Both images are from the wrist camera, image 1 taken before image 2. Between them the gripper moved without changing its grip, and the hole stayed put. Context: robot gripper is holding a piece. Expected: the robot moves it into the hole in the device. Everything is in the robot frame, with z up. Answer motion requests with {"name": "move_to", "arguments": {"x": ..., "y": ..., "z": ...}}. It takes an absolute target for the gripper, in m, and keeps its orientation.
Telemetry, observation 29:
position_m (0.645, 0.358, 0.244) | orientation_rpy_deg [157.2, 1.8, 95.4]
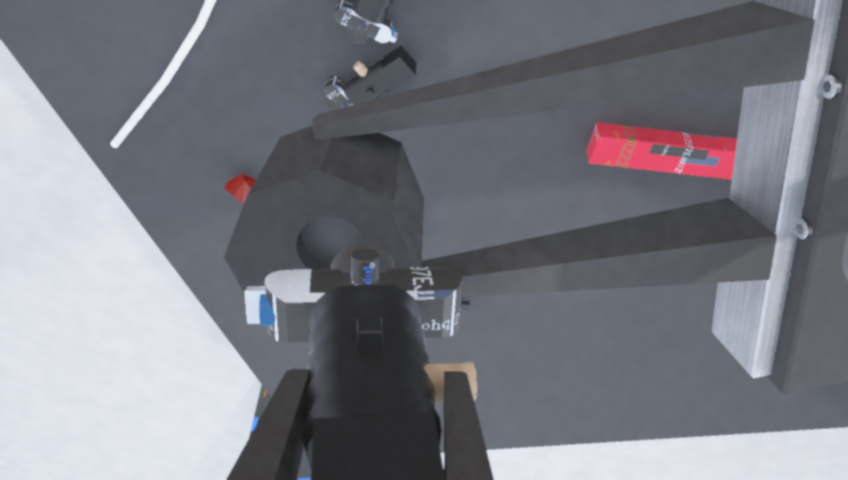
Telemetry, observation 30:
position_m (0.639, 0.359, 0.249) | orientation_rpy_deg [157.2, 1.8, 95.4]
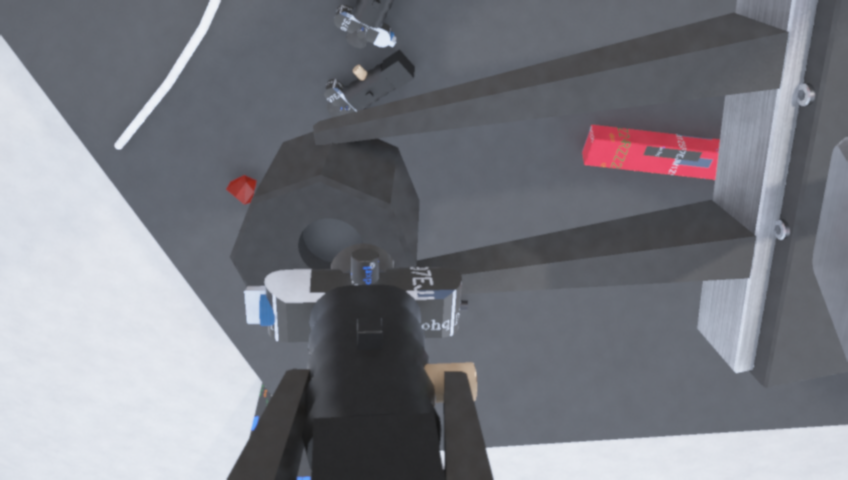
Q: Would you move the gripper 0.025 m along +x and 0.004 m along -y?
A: {"name": "move_to", "arguments": {"x": 0.664, "y": 0.355, "z": 0.249}}
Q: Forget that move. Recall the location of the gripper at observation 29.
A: (0.645, 0.358, 0.244)
